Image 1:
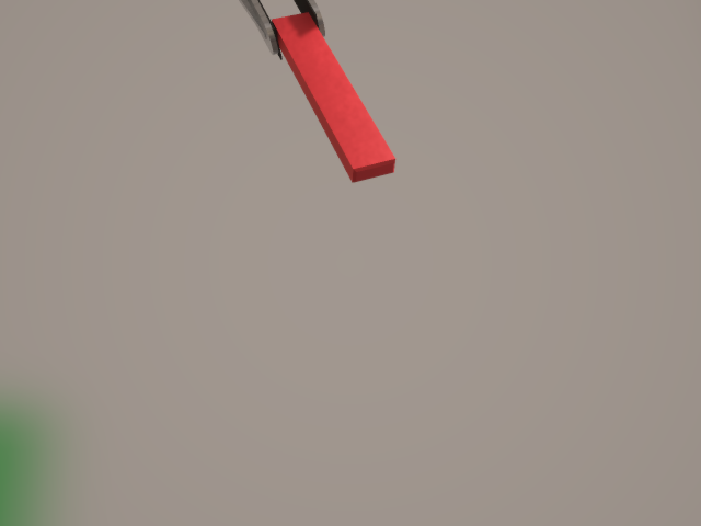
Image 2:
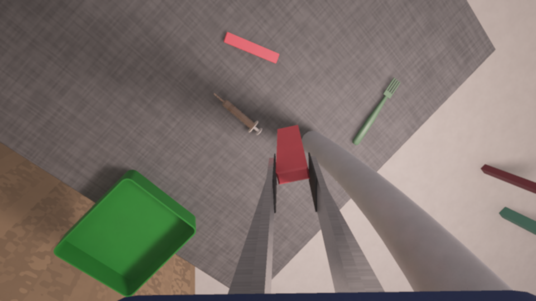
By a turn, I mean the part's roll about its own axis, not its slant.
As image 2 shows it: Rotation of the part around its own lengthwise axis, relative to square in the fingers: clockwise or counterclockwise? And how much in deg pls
counterclockwise, 10 degrees
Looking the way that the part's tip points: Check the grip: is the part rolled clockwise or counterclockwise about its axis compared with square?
counterclockwise
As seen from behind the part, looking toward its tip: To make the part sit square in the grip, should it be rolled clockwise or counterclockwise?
clockwise
